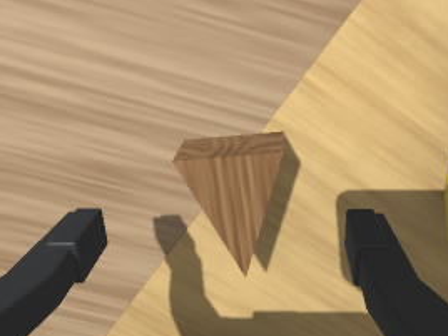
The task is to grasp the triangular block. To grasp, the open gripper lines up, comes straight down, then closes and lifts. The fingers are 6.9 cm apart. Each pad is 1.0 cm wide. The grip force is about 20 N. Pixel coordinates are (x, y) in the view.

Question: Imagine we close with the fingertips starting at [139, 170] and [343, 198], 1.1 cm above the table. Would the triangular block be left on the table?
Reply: No.
